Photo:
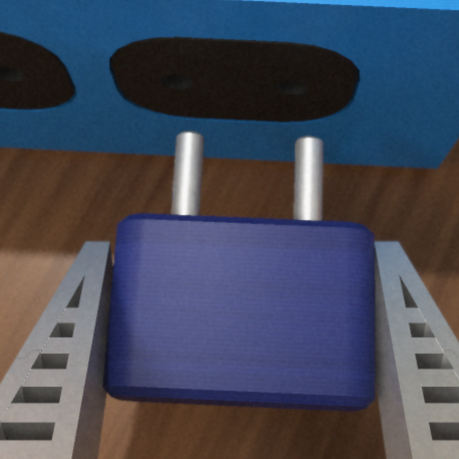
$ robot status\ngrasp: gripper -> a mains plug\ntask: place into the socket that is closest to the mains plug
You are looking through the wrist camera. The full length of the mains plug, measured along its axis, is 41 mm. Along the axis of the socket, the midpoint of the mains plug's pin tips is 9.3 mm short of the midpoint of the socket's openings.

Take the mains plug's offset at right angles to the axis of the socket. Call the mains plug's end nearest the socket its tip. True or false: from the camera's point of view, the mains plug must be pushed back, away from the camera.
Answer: True

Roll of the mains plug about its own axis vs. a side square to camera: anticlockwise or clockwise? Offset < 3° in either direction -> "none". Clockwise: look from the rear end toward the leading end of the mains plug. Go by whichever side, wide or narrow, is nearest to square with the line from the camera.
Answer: none

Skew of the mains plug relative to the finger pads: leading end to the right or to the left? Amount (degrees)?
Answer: 2.5° right
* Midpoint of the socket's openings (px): (234, 85)
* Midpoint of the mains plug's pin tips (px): (249, 137)
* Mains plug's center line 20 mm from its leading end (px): (244, 260)
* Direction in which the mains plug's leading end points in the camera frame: [0.04, -0.95, 0.30]
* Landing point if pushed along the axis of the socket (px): (252, 84)
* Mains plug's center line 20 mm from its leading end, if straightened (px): (243, 260)
